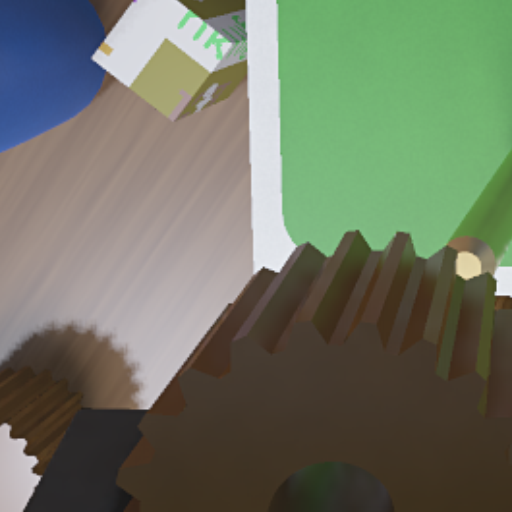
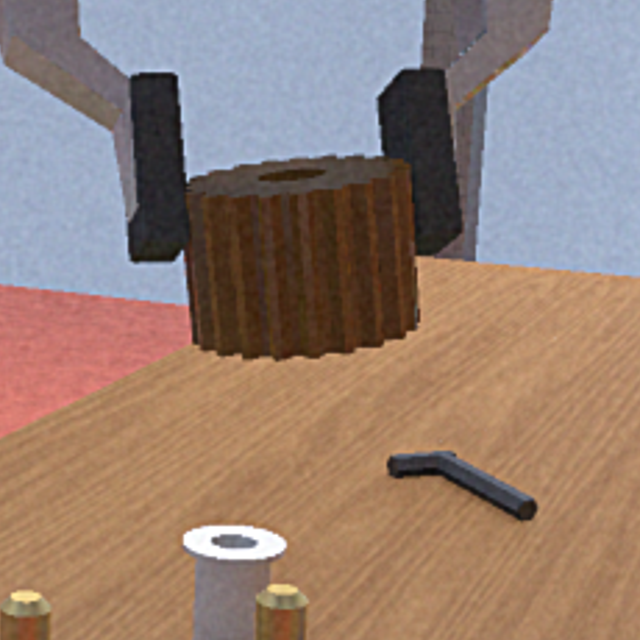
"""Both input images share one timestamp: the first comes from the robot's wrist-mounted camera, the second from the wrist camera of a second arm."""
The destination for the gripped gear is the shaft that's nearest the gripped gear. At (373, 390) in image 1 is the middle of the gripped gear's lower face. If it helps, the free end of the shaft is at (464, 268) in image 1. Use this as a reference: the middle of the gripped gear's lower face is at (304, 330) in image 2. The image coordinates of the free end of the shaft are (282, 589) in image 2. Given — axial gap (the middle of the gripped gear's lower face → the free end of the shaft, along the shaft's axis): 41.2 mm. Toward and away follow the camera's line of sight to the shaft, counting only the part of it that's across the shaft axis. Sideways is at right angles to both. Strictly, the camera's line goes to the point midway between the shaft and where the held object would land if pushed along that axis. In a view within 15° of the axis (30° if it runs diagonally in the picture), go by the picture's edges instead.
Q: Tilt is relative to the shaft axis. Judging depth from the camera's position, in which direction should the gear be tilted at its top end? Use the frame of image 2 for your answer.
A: Away from the camera's position
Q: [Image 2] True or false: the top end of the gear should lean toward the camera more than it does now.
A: False
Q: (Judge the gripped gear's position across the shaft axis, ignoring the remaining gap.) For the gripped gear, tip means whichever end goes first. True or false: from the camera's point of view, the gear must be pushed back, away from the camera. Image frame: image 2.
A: True
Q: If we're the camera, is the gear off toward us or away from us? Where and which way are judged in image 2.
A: toward us
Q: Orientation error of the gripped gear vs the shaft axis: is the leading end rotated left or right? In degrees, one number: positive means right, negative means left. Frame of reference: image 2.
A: 7
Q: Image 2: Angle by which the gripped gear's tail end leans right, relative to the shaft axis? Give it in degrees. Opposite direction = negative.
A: -7
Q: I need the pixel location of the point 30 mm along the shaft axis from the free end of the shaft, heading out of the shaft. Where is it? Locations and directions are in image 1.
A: (411, 358)
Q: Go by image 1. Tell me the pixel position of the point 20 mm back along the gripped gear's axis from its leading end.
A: (338, 498)
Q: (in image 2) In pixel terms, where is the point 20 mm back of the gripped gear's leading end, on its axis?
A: (293, 197)
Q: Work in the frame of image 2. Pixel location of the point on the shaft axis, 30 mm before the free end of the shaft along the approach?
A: (291, 401)
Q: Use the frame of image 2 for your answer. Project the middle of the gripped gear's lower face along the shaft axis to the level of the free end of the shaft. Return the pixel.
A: (291, 592)
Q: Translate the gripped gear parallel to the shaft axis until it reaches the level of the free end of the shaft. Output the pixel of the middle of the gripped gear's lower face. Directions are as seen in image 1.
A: (457, 257)
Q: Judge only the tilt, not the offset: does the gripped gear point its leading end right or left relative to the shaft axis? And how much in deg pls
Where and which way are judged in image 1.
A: Left, 7°
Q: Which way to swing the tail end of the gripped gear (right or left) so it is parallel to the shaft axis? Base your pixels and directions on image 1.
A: Left
